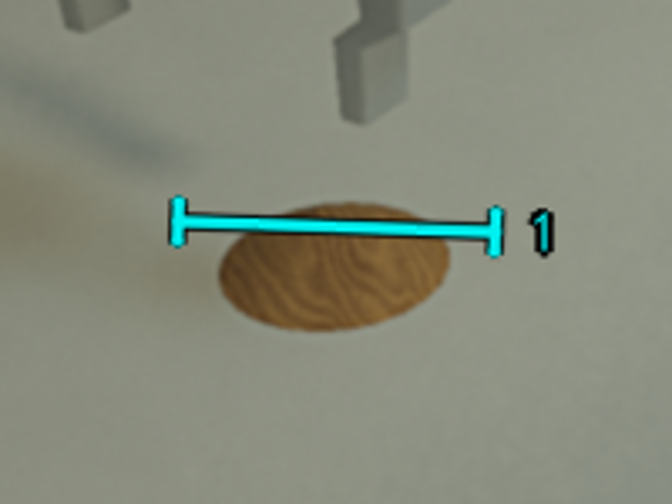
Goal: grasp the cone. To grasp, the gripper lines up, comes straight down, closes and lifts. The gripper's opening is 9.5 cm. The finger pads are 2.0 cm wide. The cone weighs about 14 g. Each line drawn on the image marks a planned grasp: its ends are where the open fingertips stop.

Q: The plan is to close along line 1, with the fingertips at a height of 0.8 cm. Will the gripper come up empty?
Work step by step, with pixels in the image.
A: Open fingertips: [178, 221] and [495, 232]
Way in: clear.
The fingers overlap it by 0.9 cm from their tips.
They meet a corner or a slope.
That's too steep for friction to hold.
Answer: Yes
